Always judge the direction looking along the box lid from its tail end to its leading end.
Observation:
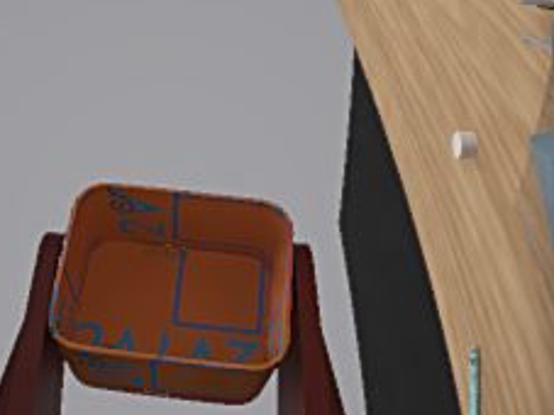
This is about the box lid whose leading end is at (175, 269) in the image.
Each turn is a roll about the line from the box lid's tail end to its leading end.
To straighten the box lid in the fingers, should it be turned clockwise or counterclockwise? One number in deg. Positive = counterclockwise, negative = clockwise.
-4.8

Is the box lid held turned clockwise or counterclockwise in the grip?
Counterclockwise
